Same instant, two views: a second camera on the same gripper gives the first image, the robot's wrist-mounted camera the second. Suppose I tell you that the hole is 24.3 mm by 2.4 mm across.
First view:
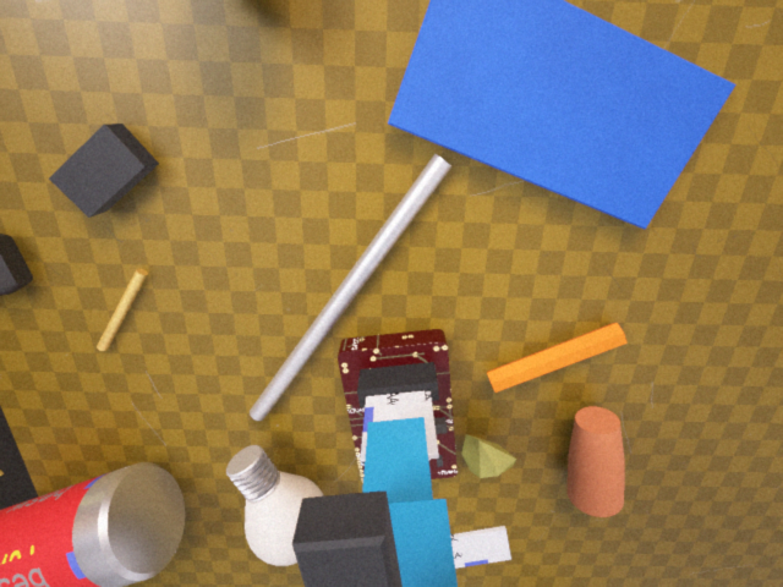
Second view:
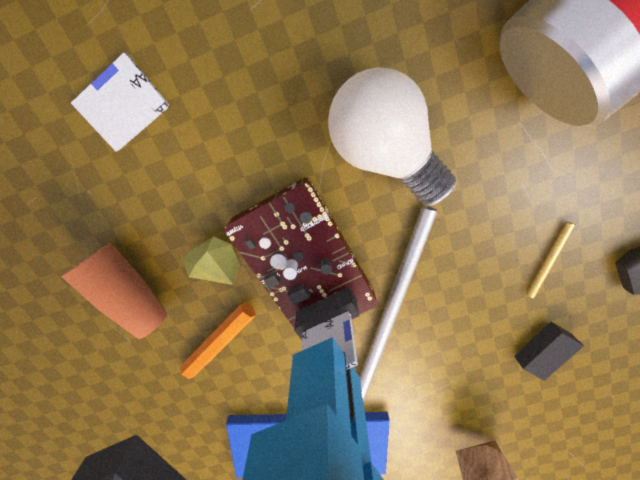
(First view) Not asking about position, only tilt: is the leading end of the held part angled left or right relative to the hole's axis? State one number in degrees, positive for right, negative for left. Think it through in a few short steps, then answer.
Leading end at (398, 395)
10 mm back along its center line: (398, 412)
If it were straight, that would be at (398, 412)
The difference has a component of 0.0 px left
At about 2.83 px/mm, that's 0.0 / 2.83 = 0.0 mm
Its back end leans asin(0.0 / 10) = 0° that way
So: 0
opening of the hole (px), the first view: (398, 395)
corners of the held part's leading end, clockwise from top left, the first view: (366, 396), (429, 390), (430, 394), (367, 400)
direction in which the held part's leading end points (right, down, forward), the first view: [-0.01, -0.40, 0.92]
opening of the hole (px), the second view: (326, 322)
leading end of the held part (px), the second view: (326, 322)
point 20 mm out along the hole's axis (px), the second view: (327, 352)
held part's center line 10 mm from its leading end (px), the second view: (326, 337)
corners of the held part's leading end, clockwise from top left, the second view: (302, 331), (348, 310), (350, 314), (304, 334)
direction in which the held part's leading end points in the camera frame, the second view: [-0.01, -0.40, 0.92]
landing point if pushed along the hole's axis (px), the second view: (326, 322)
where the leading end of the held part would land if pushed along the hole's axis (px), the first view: (398, 395)
